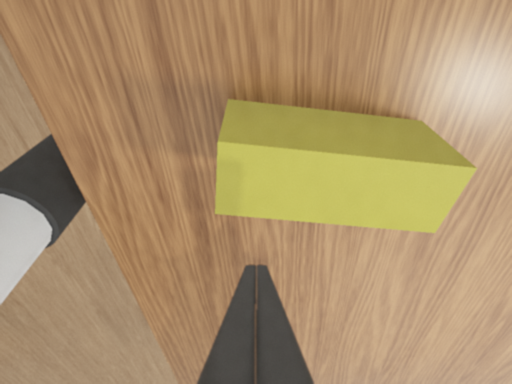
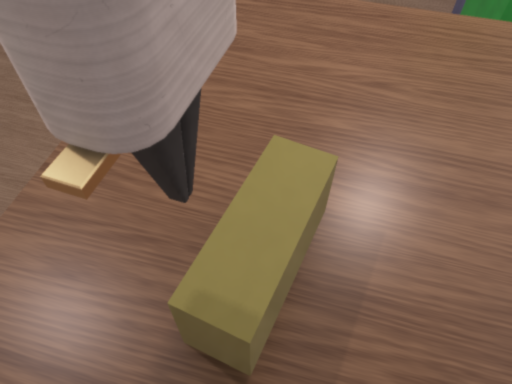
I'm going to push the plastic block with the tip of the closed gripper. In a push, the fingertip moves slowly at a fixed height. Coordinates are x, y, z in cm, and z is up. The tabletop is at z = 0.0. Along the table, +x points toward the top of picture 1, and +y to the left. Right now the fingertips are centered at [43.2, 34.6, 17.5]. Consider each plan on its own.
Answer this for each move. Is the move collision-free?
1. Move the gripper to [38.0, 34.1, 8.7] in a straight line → Yes.
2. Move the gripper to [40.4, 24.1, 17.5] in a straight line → Yes.
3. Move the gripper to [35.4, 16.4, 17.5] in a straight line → Yes.
